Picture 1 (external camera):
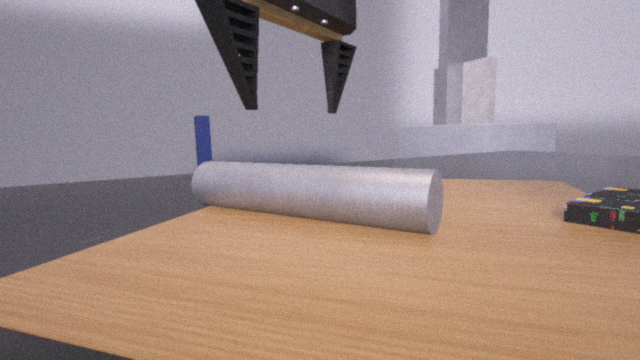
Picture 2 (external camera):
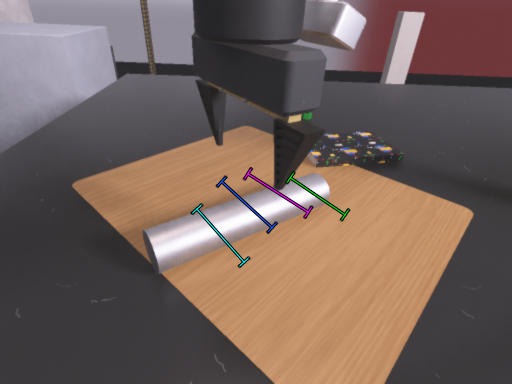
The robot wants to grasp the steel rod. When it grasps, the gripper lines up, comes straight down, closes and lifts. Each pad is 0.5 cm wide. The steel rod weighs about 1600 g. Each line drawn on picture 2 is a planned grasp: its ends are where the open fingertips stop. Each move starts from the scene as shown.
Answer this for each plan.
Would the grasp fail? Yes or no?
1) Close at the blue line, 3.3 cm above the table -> Yes
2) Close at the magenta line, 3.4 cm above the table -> Yes
